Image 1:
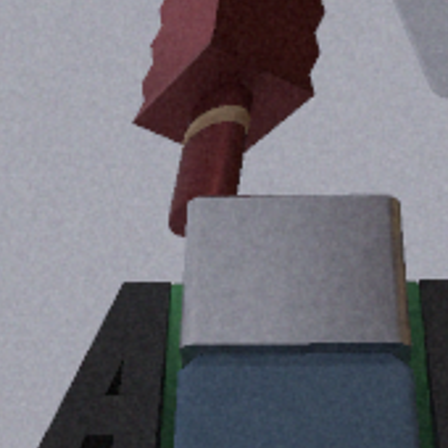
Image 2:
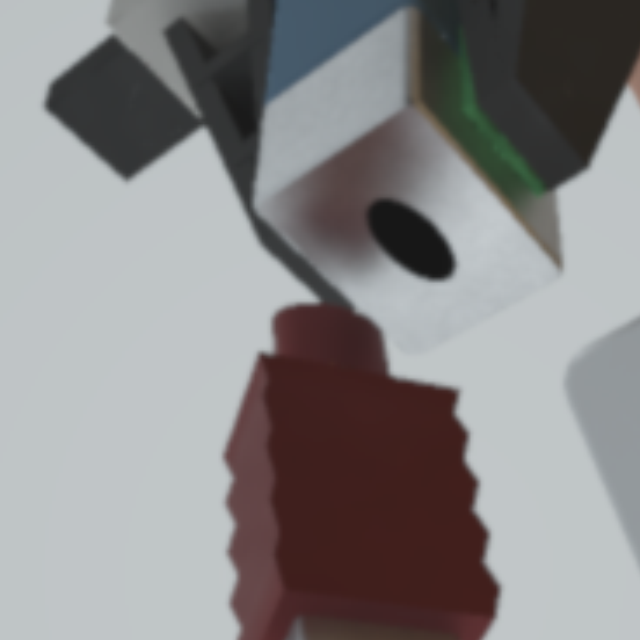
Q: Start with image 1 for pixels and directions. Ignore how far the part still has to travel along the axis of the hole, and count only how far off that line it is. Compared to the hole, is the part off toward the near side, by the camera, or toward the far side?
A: Toward the far side, 0.9 mm.

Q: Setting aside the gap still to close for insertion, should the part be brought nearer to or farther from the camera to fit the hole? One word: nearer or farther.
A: nearer

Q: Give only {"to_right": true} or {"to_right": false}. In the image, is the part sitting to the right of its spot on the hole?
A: {"to_right": false}

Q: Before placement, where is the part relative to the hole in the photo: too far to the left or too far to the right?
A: It's too far to the left.

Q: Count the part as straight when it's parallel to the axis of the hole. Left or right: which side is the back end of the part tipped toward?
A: Right

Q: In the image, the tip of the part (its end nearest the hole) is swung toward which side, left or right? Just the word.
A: left

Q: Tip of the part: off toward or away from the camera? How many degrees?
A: Away, 3°

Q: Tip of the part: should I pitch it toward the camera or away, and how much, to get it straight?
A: Toward, 3°
